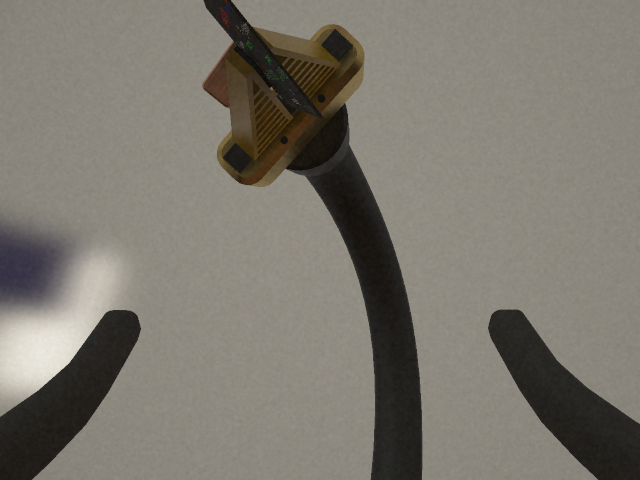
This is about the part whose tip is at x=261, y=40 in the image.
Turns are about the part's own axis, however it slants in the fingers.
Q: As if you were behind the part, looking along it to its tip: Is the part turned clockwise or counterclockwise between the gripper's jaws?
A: counterclockwise
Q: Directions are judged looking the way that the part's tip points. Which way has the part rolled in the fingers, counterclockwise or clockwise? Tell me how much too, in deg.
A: 6° counterclockwise
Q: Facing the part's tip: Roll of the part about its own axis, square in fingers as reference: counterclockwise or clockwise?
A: clockwise
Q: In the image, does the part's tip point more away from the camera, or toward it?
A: toward
